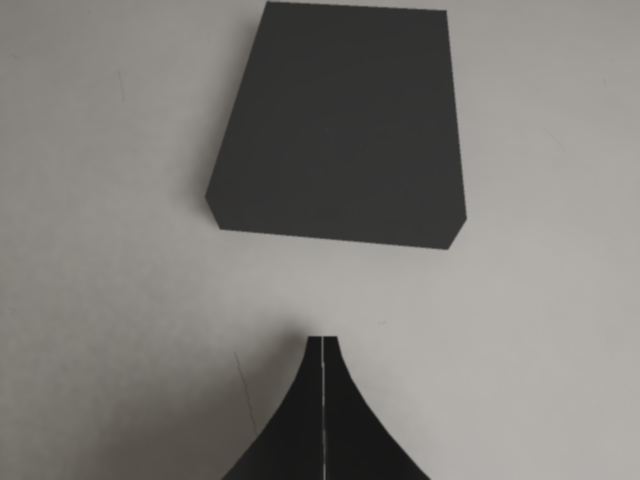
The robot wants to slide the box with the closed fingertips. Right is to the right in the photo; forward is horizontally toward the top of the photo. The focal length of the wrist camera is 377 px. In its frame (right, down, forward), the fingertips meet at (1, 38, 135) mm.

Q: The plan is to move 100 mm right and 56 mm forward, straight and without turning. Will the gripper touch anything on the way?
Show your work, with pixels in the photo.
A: Path of the gripper's tip: (322, 346) to (554, 214)
Height above the table: 13 mm to 13 mm
Nothing is in the way.
Answer: No
